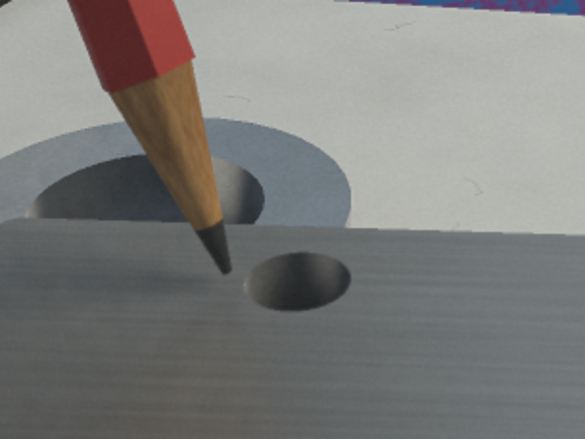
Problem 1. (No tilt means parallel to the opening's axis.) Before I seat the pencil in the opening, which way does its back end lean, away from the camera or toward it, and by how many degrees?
Away from the camera, by 14 degrees.
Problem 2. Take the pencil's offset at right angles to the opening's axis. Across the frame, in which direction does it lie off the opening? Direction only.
left
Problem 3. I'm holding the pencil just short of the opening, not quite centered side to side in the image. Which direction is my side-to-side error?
Leftward.
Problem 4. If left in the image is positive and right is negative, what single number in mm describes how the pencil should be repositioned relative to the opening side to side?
-6.8 mm
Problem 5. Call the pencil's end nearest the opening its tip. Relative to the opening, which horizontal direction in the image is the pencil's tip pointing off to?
Right
